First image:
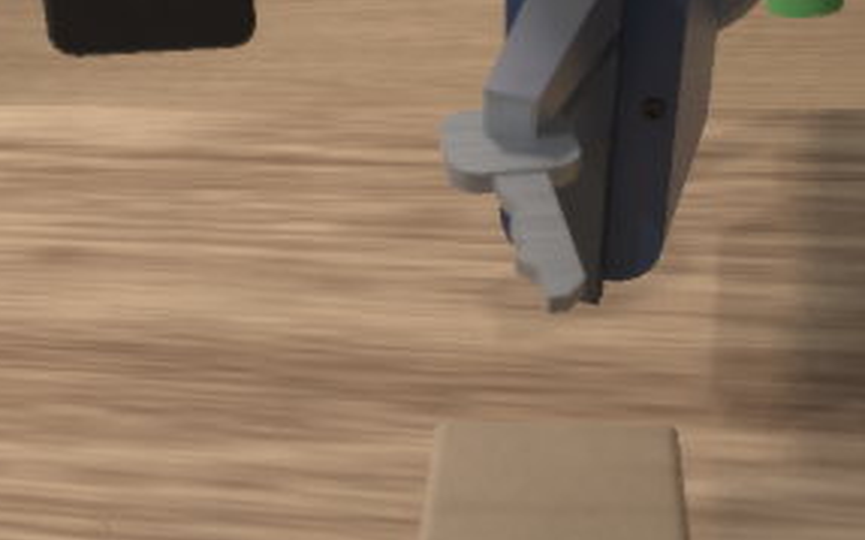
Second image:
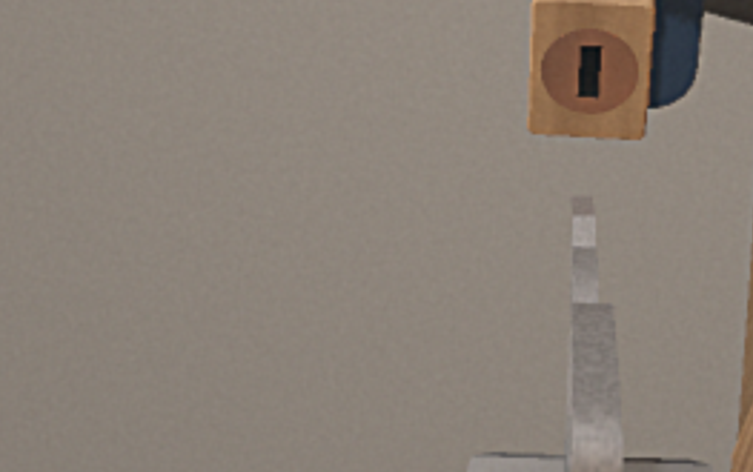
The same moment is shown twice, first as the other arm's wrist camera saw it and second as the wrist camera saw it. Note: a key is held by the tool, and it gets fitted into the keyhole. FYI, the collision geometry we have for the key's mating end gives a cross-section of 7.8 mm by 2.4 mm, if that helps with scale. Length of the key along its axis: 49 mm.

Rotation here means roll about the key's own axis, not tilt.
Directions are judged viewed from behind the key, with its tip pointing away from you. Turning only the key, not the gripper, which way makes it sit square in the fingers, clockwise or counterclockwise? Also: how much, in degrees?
Counterclockwise, 1°

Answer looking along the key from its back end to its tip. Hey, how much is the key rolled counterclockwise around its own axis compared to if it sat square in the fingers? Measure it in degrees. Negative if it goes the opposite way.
-1
